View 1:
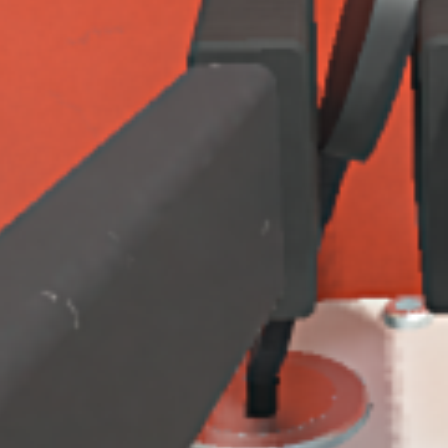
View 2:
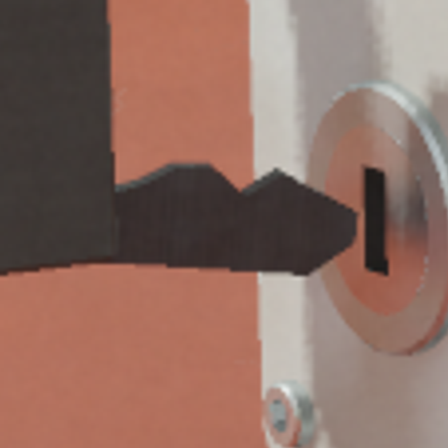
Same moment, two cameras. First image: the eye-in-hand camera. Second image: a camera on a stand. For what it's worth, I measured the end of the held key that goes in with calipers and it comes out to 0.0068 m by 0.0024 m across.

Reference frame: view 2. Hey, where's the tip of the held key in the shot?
(352, 225)
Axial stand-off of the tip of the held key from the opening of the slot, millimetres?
2 mm
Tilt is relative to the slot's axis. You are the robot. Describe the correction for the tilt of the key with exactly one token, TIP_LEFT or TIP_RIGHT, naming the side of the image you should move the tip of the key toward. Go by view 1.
TIP_RIGHT
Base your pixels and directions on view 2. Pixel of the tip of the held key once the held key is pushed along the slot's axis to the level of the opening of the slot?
(376, 221)
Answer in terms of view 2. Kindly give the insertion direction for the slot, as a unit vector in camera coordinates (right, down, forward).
[0.79, -0.16, 0.59]
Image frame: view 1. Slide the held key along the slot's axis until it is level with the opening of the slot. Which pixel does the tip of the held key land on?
(260, 397)
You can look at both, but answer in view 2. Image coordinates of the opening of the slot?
(375, 220)
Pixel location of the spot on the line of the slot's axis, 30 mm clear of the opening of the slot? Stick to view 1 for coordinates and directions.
(234, 70)
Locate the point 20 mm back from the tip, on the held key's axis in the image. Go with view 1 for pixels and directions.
(321, 187)
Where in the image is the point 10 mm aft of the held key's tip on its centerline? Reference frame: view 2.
(205, 215)
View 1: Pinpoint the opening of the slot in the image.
(262, 397)
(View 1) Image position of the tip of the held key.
(259, 377)
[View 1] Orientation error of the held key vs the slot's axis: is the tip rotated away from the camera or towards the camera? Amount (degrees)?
away, 9.9 deg
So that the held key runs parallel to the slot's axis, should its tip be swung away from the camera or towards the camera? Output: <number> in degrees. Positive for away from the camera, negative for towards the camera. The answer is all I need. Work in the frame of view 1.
-9.9
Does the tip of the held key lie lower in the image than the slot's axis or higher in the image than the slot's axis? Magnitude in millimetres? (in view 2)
0 mm
